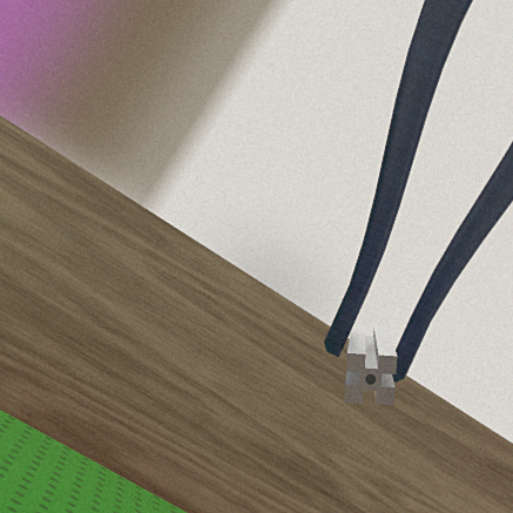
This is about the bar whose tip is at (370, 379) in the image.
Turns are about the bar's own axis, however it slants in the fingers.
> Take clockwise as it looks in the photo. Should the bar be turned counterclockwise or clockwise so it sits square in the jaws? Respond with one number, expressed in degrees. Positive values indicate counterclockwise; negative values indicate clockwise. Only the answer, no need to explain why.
-21
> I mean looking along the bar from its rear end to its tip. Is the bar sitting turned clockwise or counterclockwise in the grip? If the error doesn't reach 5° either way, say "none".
clockwise
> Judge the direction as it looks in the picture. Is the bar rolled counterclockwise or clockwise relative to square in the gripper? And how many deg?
21° counterclockwise
